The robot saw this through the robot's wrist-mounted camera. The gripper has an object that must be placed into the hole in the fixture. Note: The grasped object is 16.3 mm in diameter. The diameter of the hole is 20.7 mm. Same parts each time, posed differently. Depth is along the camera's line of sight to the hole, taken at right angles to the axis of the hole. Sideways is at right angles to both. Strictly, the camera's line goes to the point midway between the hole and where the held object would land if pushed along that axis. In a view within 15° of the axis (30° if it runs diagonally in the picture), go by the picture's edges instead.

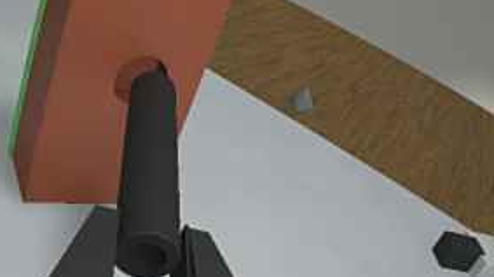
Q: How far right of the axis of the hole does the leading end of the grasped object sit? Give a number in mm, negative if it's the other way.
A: 1.4

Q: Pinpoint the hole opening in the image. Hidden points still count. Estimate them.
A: (141, 81)

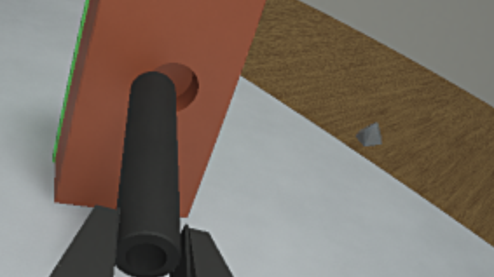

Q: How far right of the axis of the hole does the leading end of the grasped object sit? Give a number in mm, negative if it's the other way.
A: -6.6

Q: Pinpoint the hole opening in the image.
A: (171, 88)

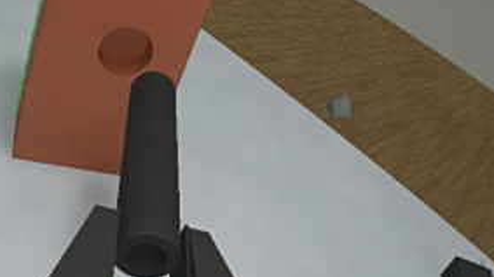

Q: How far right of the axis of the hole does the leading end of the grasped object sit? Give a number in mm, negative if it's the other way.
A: 6.6

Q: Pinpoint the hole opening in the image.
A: (125, 51)

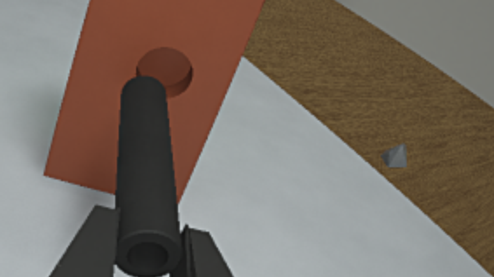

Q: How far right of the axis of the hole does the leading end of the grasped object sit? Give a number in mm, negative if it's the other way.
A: -7.2

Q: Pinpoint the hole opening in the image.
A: (164, 73)

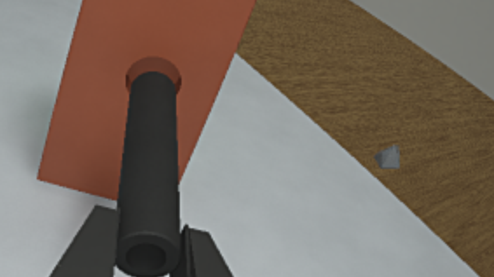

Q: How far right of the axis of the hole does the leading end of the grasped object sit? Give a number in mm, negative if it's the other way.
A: 0.0

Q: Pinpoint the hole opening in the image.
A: (153, 81)

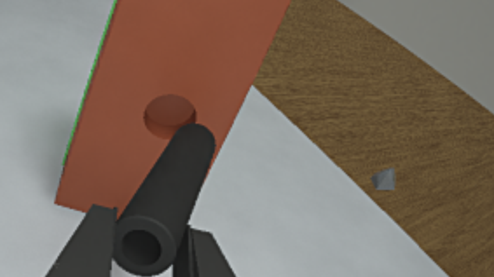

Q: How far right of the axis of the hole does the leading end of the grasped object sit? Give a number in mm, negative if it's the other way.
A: 8.5

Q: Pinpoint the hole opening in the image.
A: (170, 117)

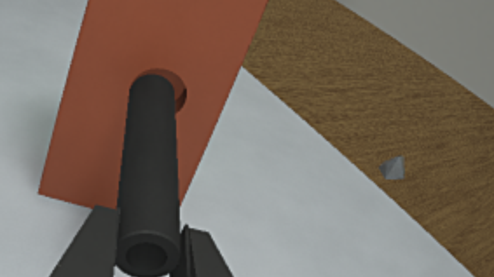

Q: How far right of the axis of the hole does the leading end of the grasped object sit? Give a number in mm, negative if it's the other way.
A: -2.2

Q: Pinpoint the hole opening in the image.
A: (157, 94)

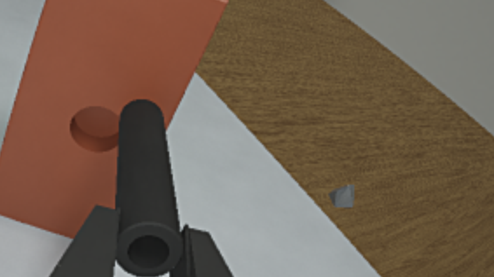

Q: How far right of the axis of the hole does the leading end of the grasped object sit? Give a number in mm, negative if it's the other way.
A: 15.9

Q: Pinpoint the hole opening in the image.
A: (96, 129)
